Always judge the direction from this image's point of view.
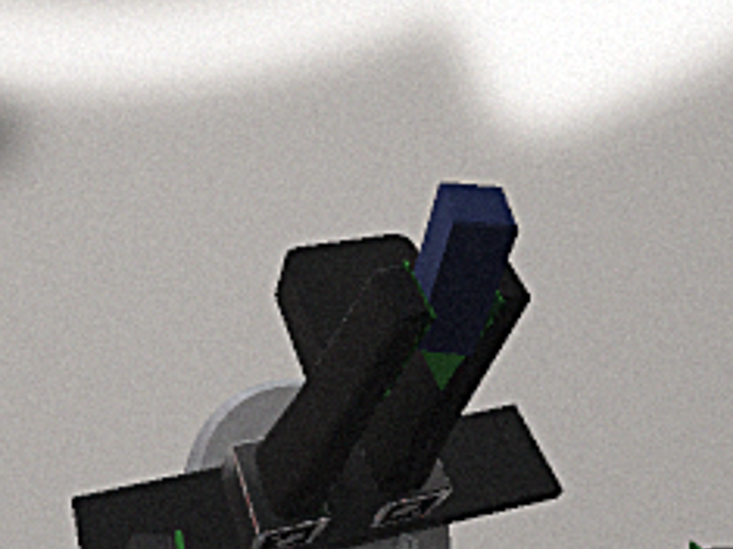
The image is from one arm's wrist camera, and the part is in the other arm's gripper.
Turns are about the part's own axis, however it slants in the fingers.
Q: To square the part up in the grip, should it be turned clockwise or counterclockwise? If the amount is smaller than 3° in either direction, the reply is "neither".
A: counterclockwise

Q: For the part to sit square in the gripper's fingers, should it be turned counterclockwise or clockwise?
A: counterclockwise
